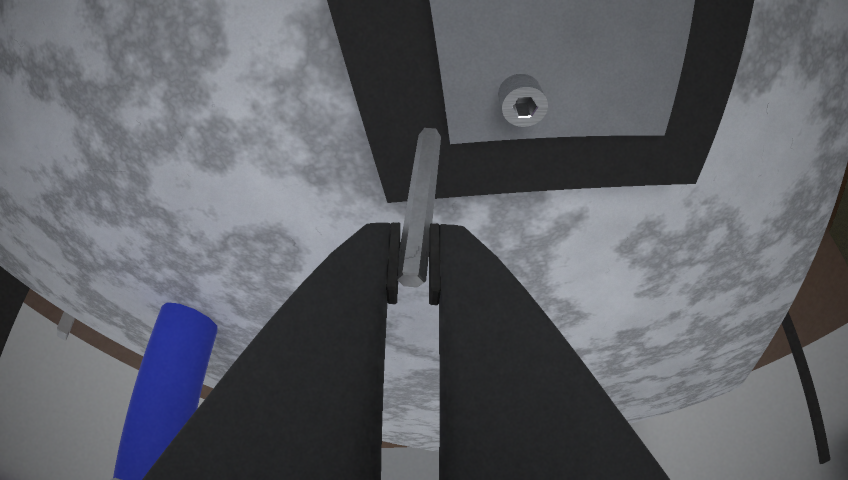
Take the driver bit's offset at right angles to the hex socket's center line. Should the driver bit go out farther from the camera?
No

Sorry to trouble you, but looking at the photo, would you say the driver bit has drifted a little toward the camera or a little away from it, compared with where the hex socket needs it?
away

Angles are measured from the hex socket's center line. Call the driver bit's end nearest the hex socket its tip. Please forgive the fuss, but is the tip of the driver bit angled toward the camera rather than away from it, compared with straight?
Yes

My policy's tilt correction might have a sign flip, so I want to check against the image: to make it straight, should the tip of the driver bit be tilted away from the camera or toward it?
The tip should be tilted away from the camera.

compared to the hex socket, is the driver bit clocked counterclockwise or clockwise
clockwise

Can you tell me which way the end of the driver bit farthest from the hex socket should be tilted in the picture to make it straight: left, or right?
Right

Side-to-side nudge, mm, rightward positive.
26.9 mm
